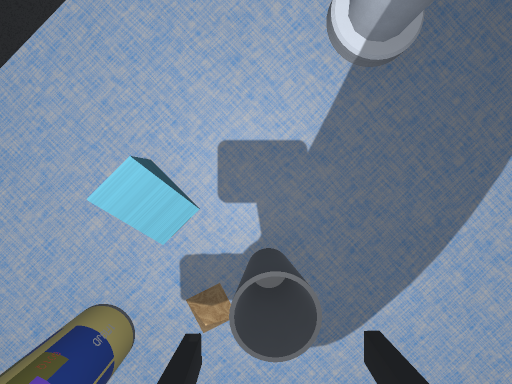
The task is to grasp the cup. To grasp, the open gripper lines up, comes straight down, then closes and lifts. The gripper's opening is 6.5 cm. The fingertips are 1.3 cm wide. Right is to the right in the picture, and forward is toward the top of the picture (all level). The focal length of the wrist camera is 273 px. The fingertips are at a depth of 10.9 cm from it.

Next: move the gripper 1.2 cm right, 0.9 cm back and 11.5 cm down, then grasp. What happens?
A finger hits the cup on the way in.

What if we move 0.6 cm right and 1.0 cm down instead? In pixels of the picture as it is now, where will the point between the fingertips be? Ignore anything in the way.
[293, 333]

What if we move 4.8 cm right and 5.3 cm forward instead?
[406, 216]

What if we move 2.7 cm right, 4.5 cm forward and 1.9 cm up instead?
[372, 249]
